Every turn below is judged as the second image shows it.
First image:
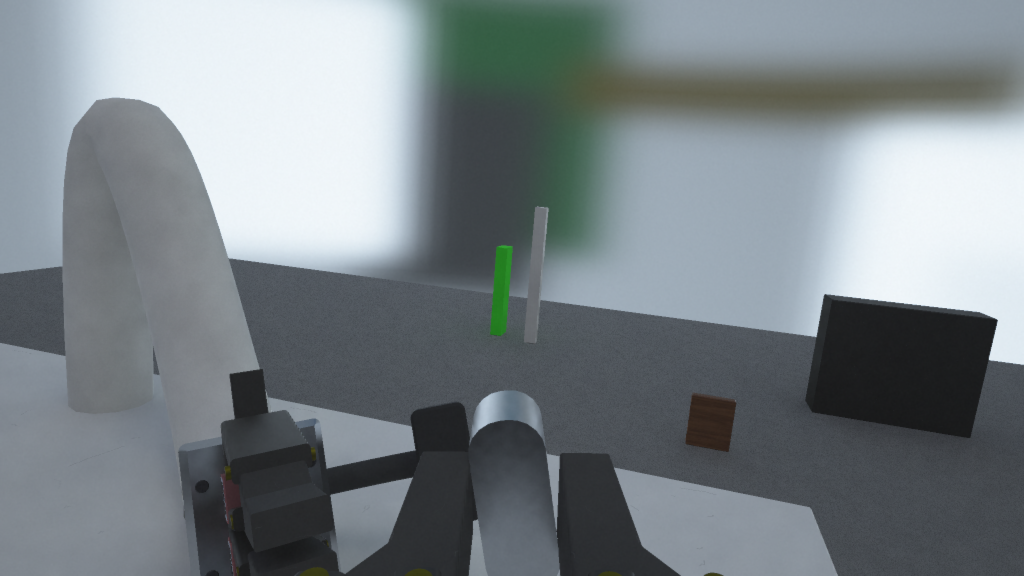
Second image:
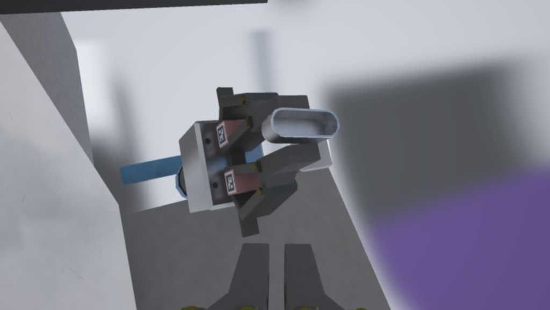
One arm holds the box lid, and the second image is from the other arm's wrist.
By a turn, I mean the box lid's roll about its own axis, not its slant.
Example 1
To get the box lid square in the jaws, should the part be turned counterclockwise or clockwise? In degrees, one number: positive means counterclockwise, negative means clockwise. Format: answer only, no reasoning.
+8

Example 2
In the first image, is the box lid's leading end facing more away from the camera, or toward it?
Away
